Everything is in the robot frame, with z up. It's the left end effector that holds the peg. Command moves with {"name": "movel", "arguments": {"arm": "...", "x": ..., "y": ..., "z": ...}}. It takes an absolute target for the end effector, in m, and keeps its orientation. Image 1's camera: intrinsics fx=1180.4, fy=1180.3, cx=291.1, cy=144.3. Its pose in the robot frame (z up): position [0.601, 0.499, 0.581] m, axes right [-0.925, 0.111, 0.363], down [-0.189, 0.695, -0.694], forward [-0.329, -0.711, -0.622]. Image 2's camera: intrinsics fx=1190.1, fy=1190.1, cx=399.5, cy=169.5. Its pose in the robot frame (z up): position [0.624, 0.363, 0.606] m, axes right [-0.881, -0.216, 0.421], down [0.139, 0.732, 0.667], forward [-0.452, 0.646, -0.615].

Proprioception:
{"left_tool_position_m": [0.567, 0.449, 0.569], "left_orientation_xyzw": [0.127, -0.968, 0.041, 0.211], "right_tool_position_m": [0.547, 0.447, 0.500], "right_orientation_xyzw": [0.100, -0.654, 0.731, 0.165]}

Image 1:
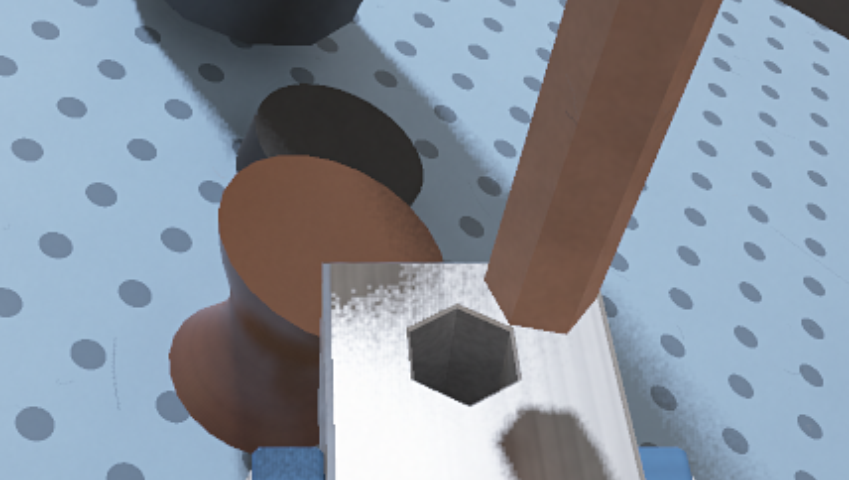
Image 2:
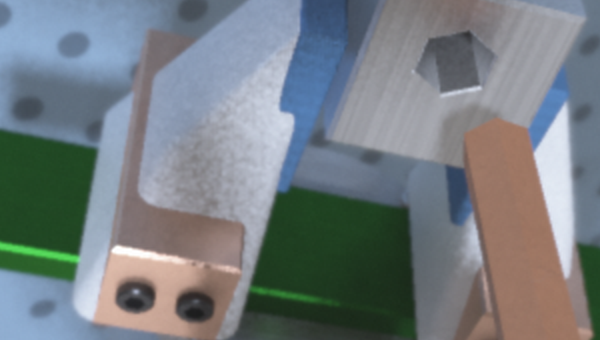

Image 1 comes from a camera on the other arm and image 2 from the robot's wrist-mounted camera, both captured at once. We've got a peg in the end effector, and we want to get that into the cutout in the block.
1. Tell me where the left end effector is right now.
[0.567, 0.449, 0.569]

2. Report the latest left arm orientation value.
[0.127, -0.968, 0.041, 0.211]
